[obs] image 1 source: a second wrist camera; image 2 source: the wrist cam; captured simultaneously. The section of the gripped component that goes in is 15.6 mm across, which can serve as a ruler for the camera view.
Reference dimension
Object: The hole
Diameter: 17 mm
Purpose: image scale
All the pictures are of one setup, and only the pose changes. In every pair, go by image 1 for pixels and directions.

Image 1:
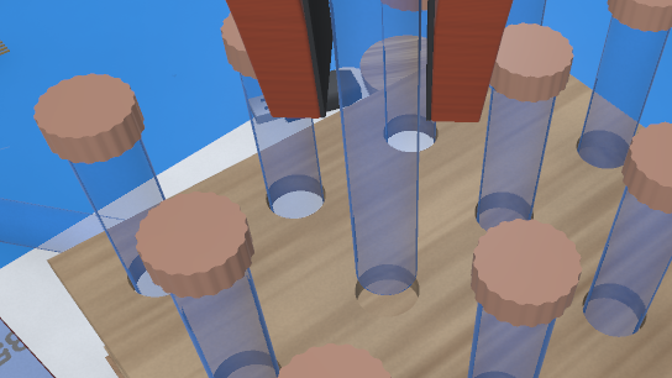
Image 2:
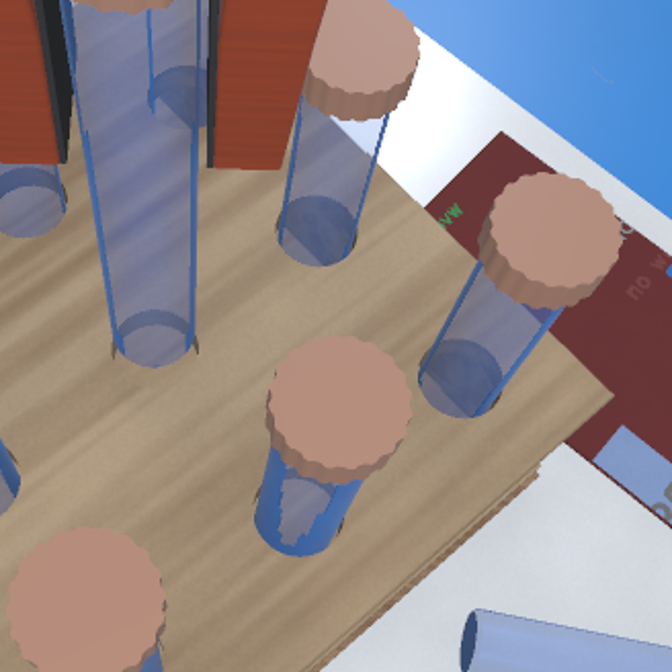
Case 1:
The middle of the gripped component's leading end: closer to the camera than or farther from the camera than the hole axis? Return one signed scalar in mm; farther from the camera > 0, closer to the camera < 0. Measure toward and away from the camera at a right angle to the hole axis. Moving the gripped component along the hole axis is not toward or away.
0.0
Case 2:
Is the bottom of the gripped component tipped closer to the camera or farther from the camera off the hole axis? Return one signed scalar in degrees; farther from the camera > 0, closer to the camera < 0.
0
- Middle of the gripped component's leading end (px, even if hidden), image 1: x=386, y=272

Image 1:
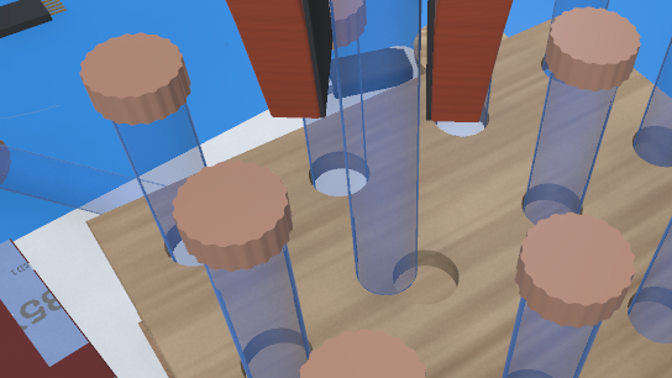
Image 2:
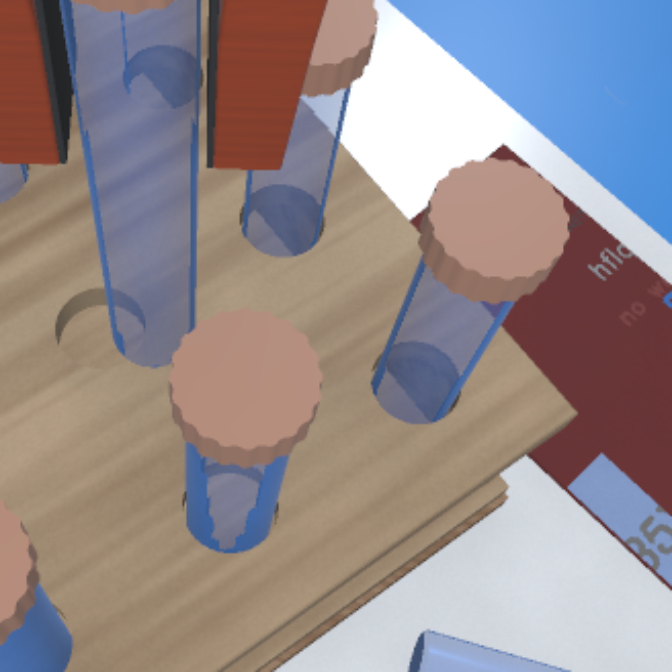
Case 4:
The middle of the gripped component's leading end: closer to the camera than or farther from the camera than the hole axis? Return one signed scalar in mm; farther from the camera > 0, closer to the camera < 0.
1.0
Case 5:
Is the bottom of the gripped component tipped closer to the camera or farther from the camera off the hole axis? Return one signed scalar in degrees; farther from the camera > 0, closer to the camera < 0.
-1
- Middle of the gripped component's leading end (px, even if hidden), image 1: x=386, y=272
